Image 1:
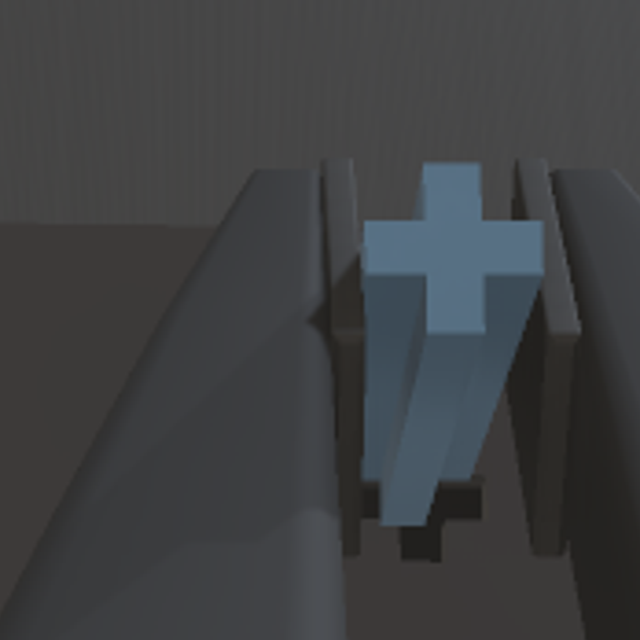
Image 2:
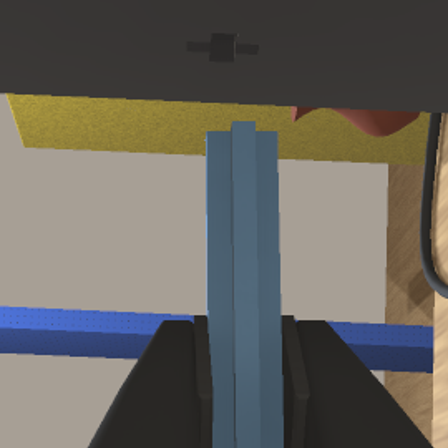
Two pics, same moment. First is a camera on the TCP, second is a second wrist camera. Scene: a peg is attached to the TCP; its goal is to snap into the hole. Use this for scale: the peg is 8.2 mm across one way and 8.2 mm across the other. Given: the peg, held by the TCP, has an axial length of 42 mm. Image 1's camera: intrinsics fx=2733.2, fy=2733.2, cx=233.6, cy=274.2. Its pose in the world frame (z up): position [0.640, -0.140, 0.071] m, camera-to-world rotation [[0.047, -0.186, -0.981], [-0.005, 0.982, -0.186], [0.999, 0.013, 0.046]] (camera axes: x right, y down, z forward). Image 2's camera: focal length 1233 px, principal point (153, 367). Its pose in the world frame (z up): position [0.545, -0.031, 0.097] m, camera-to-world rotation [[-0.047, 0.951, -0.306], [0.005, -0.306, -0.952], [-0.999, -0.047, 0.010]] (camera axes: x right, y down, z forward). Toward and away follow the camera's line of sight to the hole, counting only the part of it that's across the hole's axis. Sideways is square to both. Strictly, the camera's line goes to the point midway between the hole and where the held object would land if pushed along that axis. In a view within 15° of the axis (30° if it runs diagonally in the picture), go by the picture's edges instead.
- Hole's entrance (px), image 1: (421, 497)
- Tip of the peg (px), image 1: (401, 459)
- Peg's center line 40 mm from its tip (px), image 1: (450, 259)
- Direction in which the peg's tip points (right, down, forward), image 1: [0.00, 0.30, 0.95]
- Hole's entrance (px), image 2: (222, 48)
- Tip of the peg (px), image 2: (241, 135)
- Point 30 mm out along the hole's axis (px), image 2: (212, 296)
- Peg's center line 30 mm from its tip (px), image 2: (244, 388)
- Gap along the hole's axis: 10.8 mm
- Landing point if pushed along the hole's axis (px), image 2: (244, 46)
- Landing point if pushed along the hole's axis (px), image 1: (383, 508)
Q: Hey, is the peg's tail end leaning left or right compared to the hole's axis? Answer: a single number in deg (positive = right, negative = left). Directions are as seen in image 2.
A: 3
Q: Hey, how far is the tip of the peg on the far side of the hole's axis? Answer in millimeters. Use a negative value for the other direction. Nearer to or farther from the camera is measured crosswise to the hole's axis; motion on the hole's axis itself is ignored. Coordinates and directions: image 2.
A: -0.7
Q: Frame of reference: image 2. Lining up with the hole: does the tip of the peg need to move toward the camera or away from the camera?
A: Away
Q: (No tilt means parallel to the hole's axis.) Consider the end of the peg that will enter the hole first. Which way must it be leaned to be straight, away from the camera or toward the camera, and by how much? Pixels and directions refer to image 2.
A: Toward the camera, 3°
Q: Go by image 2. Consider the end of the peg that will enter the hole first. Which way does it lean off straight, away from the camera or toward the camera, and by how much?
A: Away from the camera, 3°
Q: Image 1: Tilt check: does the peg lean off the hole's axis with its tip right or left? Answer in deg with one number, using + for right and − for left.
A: 1
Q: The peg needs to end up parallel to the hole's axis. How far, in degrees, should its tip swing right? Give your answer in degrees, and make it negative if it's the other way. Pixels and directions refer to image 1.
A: -1
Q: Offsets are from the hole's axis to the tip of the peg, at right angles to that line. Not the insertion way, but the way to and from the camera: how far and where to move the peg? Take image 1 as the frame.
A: 1.6 mm farther from the camera
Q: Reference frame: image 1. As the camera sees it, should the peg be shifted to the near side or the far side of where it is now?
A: the far side
